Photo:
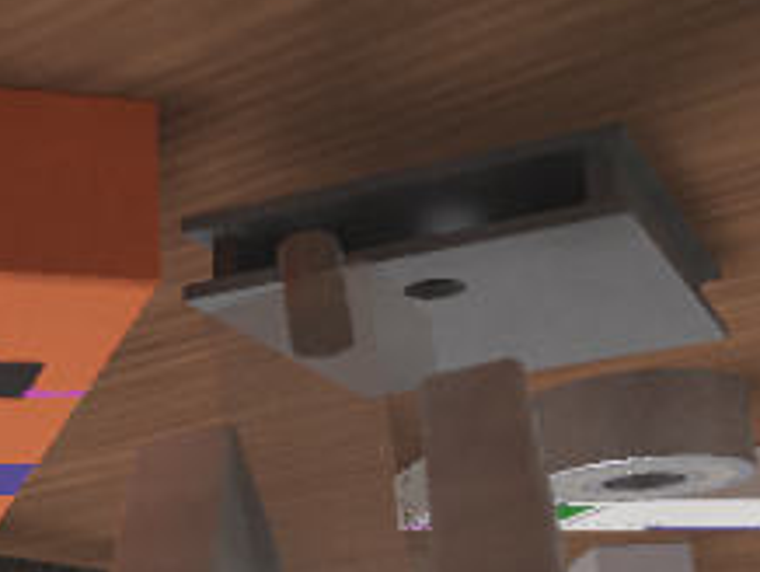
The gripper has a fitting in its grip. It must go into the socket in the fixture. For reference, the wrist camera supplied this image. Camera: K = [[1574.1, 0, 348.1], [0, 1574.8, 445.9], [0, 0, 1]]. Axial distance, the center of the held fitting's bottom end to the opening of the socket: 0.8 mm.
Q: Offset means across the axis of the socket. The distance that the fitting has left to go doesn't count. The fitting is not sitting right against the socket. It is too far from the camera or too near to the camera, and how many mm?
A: Too near to the camera, by 18.8 mm.
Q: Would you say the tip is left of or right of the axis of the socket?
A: left
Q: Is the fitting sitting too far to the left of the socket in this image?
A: Yes
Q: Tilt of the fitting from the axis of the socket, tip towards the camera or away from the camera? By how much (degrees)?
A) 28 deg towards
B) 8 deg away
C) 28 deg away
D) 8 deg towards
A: B
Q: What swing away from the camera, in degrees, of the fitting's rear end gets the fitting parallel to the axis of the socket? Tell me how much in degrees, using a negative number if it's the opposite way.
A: 8
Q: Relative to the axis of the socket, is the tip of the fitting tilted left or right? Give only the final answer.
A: left
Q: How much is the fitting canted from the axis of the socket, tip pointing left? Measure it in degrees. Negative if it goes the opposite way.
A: 6
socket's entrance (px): (434, 289)
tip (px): (307, 245)
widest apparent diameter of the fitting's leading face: 62 px
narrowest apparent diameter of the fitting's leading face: 30 px
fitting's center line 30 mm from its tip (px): (353, 526)
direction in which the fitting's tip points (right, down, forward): [-0.15, -0.92, 0.35]
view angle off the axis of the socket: 72 deg
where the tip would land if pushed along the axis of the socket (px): (307, 238)
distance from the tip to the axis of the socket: 23.0 mm
